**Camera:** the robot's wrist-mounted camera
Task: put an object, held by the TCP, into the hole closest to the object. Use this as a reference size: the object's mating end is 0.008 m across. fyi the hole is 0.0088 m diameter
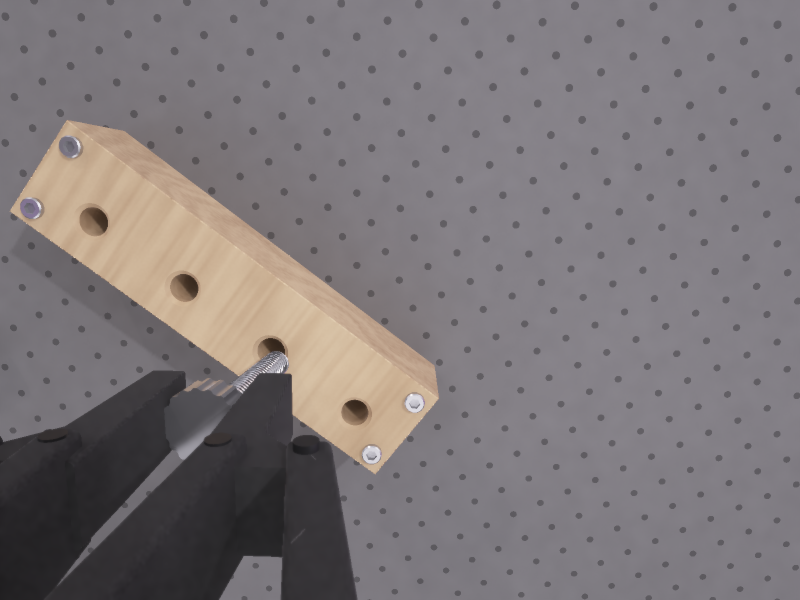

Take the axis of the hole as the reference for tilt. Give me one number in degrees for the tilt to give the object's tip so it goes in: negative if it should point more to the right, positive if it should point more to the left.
+7°

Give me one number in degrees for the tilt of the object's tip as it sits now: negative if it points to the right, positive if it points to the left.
-7°

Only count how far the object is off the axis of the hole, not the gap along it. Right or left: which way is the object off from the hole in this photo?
It's off to the right.

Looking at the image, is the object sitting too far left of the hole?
No

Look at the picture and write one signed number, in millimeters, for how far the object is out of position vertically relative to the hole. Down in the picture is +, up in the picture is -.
+3 mm
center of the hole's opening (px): (270, 352)
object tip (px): (277, 362)
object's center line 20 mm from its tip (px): (251, 384)
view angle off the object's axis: 27°
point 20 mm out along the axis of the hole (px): (252, 373)
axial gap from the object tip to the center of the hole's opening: 0.002 m
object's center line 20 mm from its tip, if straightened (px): (260, 384)
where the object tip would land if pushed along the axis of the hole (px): (278, 360)
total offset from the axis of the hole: 0.004 m
